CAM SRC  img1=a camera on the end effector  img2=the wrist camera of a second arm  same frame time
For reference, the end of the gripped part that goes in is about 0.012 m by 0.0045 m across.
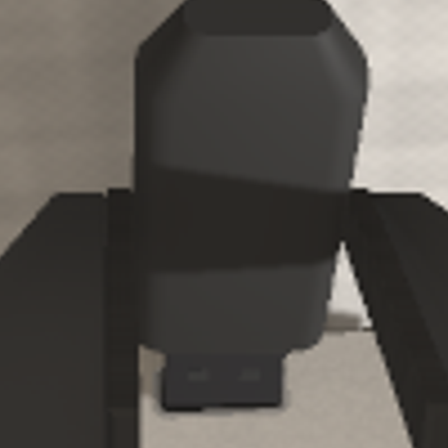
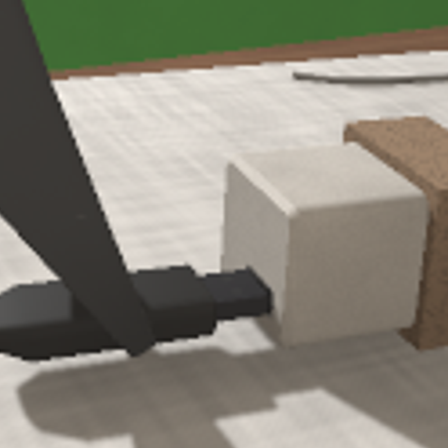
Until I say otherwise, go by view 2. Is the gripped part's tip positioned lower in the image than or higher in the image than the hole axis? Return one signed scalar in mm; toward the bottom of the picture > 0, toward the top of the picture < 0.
0.0

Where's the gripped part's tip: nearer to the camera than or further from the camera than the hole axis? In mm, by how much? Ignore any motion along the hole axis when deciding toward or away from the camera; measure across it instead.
0.0 mm

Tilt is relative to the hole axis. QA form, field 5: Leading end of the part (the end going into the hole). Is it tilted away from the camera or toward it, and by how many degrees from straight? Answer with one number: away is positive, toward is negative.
-2°

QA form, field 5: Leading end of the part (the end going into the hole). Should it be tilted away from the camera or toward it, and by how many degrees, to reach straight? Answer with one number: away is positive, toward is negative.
2°

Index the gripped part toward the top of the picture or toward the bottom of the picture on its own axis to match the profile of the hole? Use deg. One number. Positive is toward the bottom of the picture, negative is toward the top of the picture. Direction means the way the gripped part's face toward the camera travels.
-1
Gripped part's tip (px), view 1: (220, 387)
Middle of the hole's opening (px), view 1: (220, 389)
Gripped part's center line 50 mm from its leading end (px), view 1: (255, 41)
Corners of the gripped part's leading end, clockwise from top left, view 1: (162, 369), (275, 369), (278, 404), (162, 405)
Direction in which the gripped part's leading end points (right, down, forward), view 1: [0.00, 0.67, 0.74]
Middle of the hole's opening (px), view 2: (259, 291)
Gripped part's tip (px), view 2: (258, 291)
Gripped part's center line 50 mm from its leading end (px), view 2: (6, 325)
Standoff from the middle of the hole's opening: 0.4 mm
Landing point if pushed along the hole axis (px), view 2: (259, 291)
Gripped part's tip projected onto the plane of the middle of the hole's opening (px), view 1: (219, 389)
